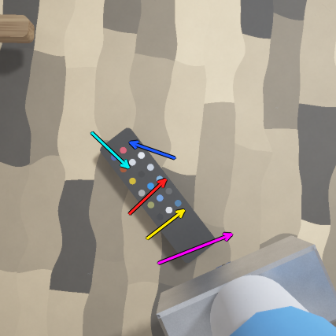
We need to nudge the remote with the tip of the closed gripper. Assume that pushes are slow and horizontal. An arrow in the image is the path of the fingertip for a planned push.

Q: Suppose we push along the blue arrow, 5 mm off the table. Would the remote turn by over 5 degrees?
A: Yes
